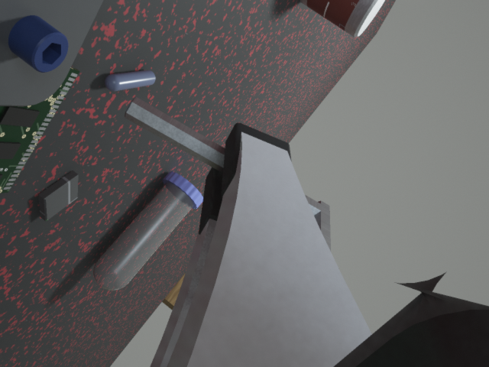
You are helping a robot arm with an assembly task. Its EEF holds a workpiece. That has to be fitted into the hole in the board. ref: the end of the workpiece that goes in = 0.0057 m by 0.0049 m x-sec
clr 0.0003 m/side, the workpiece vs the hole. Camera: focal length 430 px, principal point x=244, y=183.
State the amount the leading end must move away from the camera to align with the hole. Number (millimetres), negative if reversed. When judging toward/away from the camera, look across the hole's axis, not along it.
-3
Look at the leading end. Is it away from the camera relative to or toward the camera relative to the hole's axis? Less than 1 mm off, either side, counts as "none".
Away
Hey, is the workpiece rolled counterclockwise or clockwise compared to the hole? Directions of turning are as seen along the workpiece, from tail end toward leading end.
Counterclockwise
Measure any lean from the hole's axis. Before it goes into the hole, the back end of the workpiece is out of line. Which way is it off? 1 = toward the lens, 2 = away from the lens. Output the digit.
2
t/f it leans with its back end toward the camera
false
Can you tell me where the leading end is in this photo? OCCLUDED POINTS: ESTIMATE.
x=129, y=106
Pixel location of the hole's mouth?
x=51, y=53
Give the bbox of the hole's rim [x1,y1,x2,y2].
[42, 42, 61, 64]
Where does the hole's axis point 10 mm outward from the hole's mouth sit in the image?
x=83, y=77
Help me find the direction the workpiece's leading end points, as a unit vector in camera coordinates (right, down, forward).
[-0.85, -0.48, -0.20]
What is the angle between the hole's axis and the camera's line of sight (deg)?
54°
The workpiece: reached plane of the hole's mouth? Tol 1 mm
No
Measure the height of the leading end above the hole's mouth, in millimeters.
22 mm
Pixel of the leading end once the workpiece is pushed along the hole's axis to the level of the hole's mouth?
x=60, y=56
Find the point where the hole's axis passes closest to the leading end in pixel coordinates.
x=122, y=105
